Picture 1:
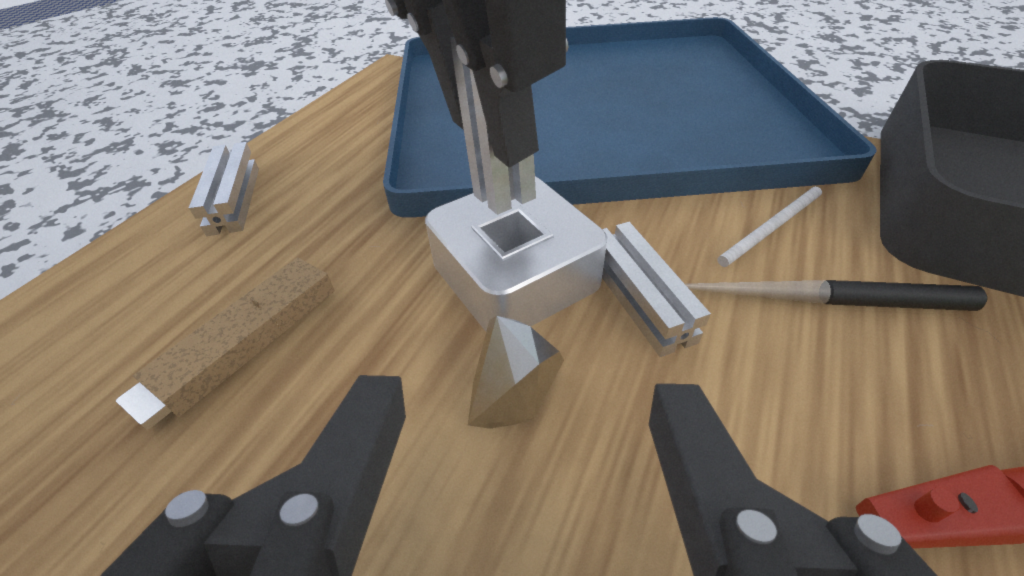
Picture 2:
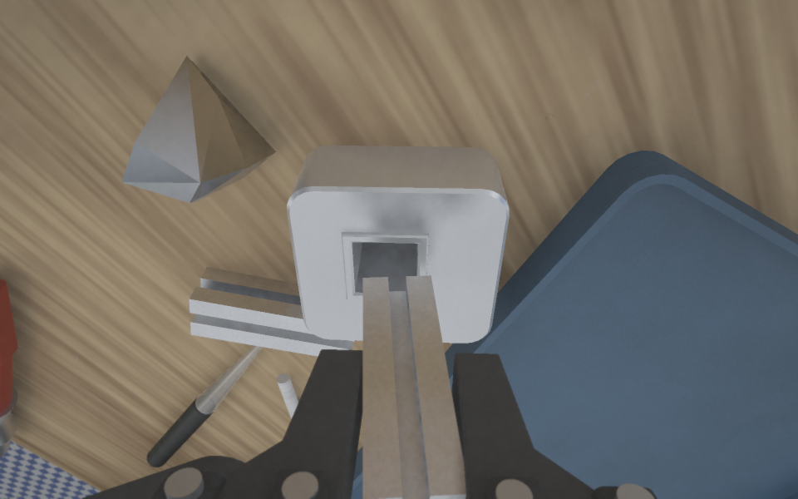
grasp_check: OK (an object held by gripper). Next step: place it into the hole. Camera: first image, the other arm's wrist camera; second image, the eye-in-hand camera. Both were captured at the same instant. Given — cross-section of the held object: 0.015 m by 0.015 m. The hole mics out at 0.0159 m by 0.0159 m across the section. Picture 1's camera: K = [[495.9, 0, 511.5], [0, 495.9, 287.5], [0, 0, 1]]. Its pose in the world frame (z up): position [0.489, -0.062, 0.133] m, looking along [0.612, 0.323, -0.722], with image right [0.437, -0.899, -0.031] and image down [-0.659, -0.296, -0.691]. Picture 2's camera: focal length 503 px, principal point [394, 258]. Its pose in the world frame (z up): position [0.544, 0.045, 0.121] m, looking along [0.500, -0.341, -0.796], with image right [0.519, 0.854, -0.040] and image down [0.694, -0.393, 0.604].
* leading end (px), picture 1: [504, 196]
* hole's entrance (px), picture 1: [511, 229]
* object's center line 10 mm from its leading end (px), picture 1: [501, 169]
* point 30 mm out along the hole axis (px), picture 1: [508, 152]
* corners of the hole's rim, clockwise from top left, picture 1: [480, 226], [518, 209], [543, 233], [504, 251]
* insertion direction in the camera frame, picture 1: [0.03, 0.69, 0.72]
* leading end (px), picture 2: [396, 302]
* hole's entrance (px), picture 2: [385, 270]
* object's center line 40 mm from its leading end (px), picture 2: [410, 465]
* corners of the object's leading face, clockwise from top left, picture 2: [362, 277], [431, 275], [428, 324], [365, 327]
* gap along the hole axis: 11.8 mm
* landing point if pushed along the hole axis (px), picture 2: [398, 270]
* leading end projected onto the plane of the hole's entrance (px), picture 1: [506, 224]
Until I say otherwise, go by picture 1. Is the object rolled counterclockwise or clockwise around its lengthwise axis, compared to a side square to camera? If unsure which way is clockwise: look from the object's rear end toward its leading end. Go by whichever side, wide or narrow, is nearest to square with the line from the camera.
counterclockwise
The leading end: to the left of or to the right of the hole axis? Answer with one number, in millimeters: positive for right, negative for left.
-1.9
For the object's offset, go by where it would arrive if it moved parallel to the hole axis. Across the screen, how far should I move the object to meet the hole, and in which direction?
1.9 mm to the right
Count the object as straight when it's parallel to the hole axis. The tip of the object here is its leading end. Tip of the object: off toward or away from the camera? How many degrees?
Toward, 4°
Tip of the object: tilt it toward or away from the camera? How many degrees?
Away, 4°
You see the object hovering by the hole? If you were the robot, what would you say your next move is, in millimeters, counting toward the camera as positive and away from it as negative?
+2.7 mm
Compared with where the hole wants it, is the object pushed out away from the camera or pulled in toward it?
Pushed out
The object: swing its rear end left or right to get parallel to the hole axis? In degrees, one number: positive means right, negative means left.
3
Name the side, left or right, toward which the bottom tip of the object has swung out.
right
